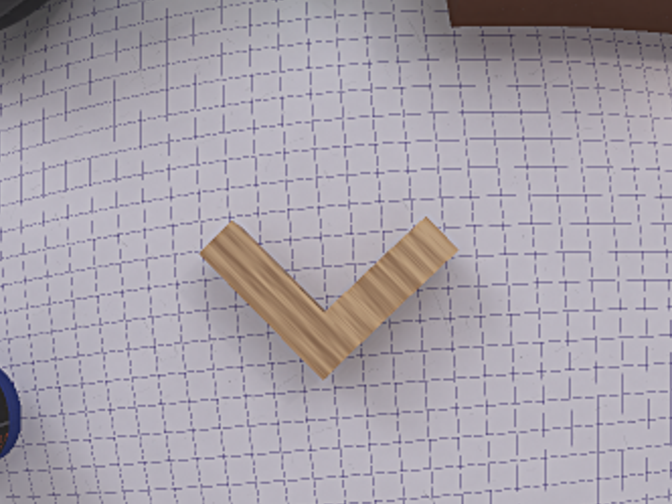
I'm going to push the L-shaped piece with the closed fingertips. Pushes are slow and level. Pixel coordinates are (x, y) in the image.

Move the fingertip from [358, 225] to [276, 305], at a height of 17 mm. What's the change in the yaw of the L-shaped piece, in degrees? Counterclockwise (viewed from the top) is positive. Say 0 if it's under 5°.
17
